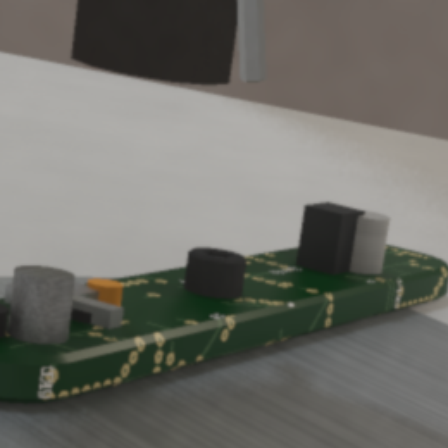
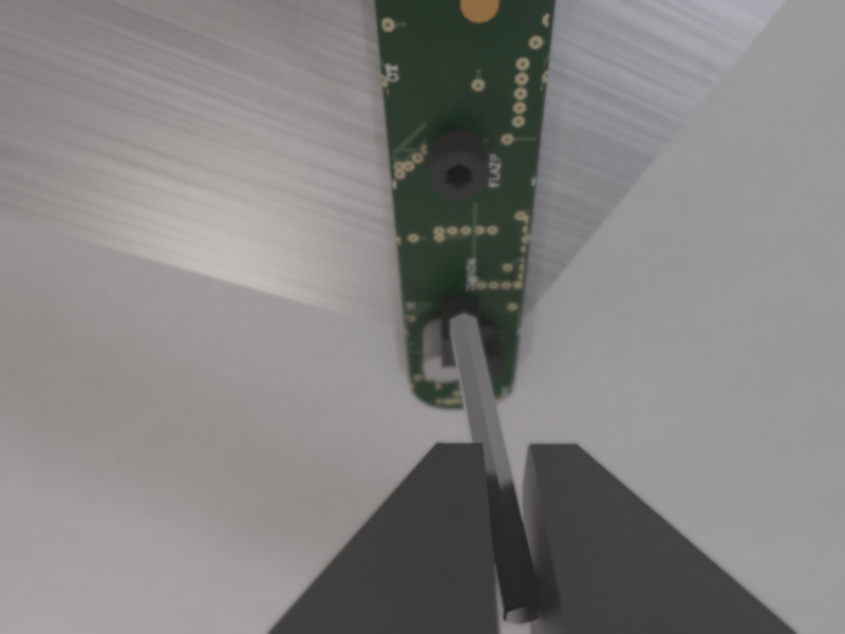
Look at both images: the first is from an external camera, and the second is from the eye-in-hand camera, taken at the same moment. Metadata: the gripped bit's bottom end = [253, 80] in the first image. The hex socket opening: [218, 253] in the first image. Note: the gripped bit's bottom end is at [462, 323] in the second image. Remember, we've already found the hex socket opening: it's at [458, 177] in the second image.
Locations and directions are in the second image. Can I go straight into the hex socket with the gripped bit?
No. Tilt the gripped bit's back end 6.6° left and 8.2° farther from the camera, pivoting on its leading end. Move the gripped bit 2.6 mm closer to the camera. Then slide it straight in.
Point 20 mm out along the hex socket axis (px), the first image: [240, 93]
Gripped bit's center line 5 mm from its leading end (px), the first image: [251, 39]
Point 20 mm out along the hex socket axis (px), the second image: [462, 295]
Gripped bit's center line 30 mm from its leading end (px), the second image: [517, 588]
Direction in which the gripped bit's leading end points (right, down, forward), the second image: [-0.09, -0.64, 0.76]
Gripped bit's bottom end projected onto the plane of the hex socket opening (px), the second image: [458, 194]
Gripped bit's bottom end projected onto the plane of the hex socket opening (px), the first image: [229, 251]
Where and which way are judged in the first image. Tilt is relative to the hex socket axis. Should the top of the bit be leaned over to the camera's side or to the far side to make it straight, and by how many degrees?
To the far side, 4.1 degrees.
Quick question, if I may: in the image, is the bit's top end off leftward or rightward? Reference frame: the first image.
It is off 9.7° leftward.
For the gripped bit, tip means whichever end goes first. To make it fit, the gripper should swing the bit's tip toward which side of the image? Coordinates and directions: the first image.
Left
